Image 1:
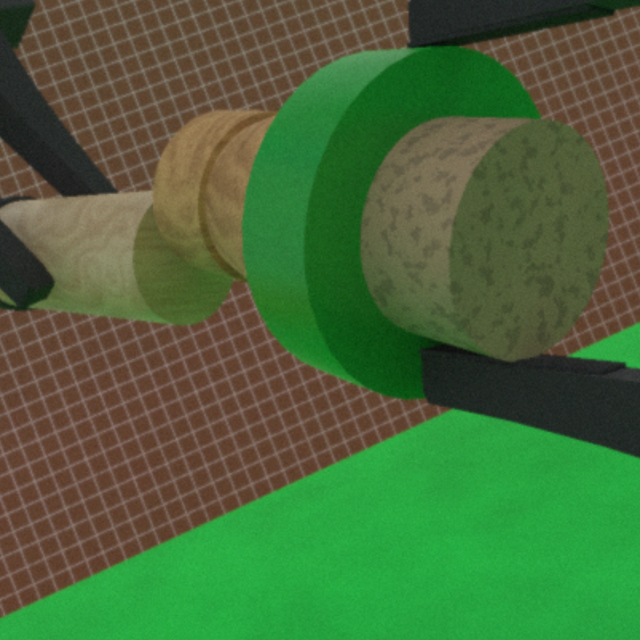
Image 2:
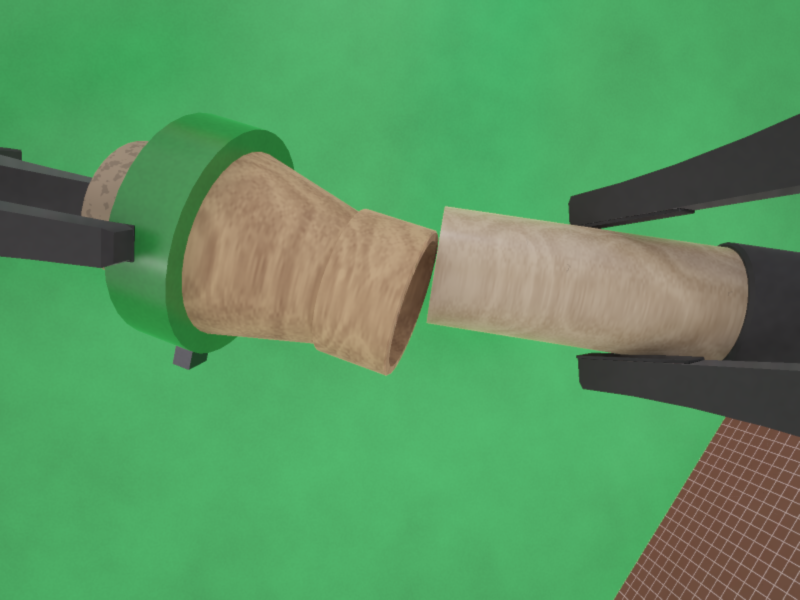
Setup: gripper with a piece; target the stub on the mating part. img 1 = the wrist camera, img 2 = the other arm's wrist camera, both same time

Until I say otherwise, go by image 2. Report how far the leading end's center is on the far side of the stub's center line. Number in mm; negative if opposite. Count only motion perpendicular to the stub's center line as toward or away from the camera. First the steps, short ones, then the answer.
Image 2: leading end at [413, 304], stub at [435, 265]
Image 1: leading end at [221, 191], stub at [187, 256]
Let g be the gap along the axis, d the offset away from image 2's camera, and s the offset downward in image 2
s ≈ 8.2 mm
In image 2 it looks 3.0 mm out along the axis: 1.0 g - 0.01 d = 3.0
In image 1 it looks -11.7 mm across the axis (down is positive): 0.96 d - 0.28 s = -11.7
Solving: g = 2.9 mm, d = -9.8 mm
Final answer: -9.8

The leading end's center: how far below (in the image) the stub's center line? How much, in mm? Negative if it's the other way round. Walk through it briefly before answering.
Leading end at [413, 304], stub at [435, 265]
Gap along the axis ≈ 2.9 mm
Pushed straight on, it lands at [428, 306]
Its miss has a component of 41.8 px down in the image
Scale that way ≈ 5.08 px/mm
Offset = 41.8 / 5.08 = 8.2 mm
Final answer: +8.2

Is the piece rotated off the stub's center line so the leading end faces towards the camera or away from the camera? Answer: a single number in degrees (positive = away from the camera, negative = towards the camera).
-6

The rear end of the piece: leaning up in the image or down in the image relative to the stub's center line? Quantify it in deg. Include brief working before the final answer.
Leading end at [413, 304]
50 mm back along its center line: [183, 225]
If it were straight, that would be at [159, 263]
The difference has a component of 41.8 px up in the image
At about 5.03 px/mm, that's 41.8 / 5.03 = 8.3 mm
Its rear end leans asin(8.3 / 50) = 10° that way, so its leading end points down in the image
Final answer: 10° up

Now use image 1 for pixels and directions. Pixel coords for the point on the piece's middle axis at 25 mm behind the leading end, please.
[317, 206]

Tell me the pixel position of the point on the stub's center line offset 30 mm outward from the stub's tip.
[321, 259]

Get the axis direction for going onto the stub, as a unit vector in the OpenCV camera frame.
[-0.60, 0.01, 0.80]

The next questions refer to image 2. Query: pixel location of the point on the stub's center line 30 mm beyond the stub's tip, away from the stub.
[293, 243]

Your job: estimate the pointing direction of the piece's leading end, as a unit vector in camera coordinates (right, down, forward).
[0.93, 0.32, -0.17]

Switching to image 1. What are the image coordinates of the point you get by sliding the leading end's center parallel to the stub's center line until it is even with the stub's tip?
[209, 192]

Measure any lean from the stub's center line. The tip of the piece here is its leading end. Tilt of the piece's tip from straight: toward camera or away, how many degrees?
Away, 8°

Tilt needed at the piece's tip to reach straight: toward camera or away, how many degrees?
Toward, 8°
